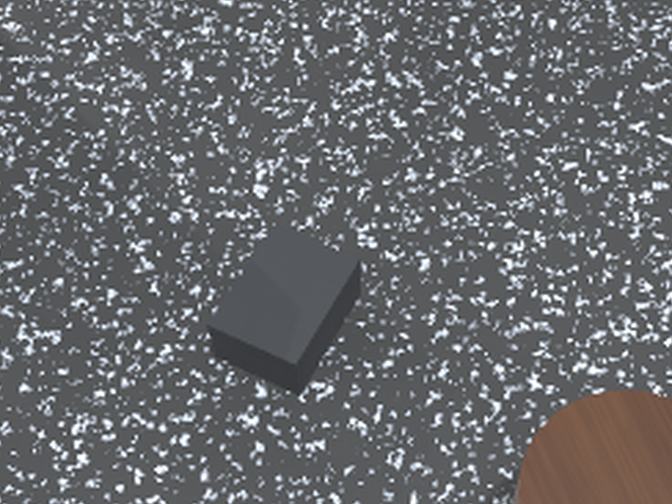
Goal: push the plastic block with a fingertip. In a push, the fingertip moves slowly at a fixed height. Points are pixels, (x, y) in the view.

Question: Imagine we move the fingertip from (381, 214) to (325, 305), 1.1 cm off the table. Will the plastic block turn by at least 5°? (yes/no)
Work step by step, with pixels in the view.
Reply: In the view, it goes mostly down.
The center of mass is at (287, 308).
The push's line passes right of the center of mass.
Pushing down, right of the center of mass, turns it clockwise.
Answer: yes
